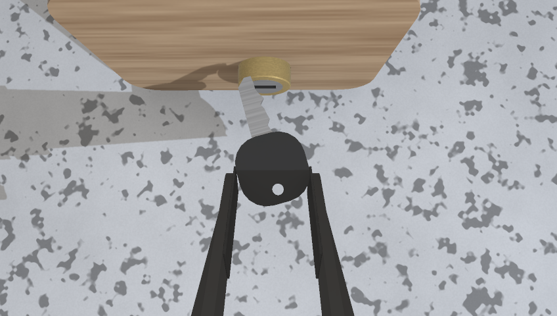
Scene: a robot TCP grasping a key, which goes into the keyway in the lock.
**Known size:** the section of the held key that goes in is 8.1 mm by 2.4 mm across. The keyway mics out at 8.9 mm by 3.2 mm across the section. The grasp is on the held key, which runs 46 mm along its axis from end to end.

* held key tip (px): (247,78)
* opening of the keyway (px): (264,86)
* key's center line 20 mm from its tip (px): (262,131)
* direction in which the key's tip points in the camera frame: [-0.27, -0.96, 0.10]
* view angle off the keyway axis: 69 degrees

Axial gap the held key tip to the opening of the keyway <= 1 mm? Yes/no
yes
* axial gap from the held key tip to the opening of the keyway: 0.5 mm
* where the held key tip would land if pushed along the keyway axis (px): (247,76)

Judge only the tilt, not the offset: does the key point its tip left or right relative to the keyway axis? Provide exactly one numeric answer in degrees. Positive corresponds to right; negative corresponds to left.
-16

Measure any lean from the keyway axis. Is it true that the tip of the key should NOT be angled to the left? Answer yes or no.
yes

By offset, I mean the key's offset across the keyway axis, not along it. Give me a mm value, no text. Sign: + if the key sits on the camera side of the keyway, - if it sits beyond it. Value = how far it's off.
9.8

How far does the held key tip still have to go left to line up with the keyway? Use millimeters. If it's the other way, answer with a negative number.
-6.4

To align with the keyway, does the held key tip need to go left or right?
right
